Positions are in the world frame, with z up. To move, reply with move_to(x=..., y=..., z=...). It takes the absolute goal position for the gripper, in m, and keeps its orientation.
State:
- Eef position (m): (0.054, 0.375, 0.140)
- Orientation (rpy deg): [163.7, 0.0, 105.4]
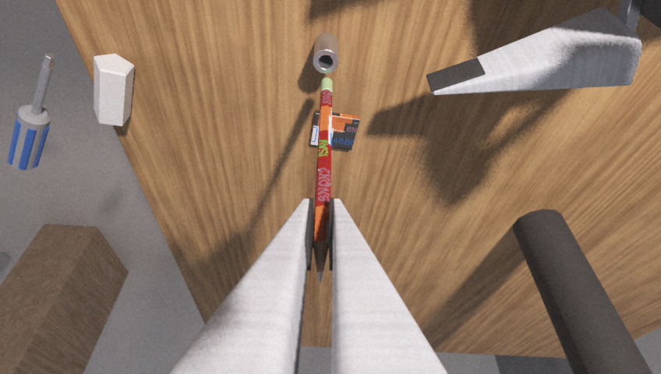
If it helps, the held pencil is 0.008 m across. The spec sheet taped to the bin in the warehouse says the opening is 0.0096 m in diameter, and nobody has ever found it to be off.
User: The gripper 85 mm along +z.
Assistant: move_to(x=0.054, y=0.375, z=0.225)

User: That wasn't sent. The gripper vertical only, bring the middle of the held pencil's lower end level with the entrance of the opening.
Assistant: move_to(x=0.054, y=0.375, z=0.140)

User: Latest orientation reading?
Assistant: [163.7, 0.0, 105.4]
